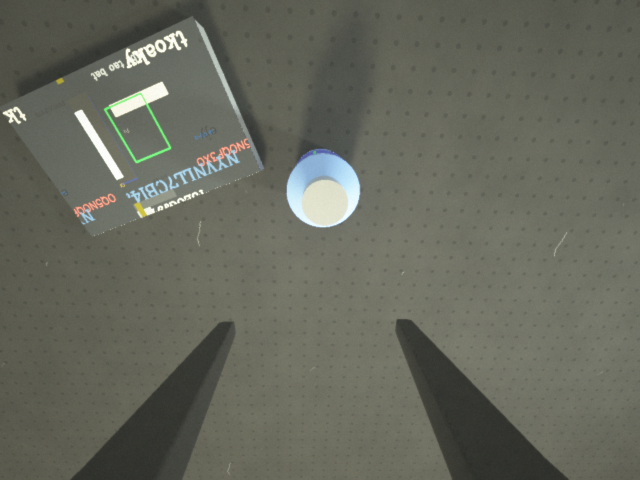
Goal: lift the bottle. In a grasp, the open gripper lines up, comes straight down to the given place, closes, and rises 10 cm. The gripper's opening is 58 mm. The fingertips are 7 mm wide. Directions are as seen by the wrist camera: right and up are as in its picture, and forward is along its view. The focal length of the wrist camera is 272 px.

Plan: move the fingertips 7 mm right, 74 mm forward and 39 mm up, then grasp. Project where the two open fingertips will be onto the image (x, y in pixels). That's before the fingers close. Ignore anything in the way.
[282, 227] and [373, 227]

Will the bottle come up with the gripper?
No.

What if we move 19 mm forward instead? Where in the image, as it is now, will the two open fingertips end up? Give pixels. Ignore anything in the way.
[248, 313] and [383, 311]

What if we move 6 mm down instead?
[235, 343] and [395, 341]
